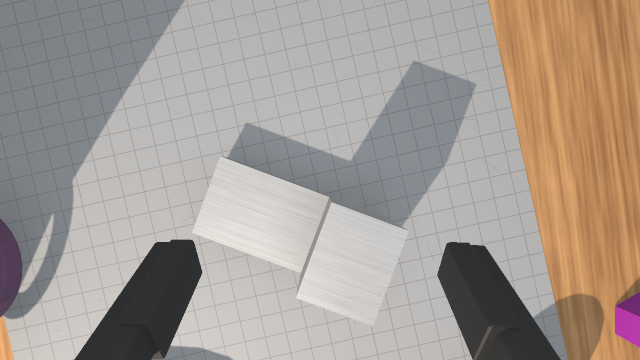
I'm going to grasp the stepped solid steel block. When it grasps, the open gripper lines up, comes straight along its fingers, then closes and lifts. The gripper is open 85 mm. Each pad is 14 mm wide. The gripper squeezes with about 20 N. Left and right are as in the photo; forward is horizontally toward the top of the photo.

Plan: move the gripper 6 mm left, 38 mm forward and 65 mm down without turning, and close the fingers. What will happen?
The fingers miss it, and close on air.

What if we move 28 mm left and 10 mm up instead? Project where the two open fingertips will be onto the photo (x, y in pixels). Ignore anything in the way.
(99, 264) and (364, 267)

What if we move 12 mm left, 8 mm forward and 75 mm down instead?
(229, 210) and (371, 211)

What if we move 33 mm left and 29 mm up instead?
(22, 287) and (356, 290)

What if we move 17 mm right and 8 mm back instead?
(247, 280) and (489, 282)

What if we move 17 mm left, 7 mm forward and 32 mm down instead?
(188, 223) and (374, 225)

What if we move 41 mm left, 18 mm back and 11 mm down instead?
(105, 295) and (324, 297)
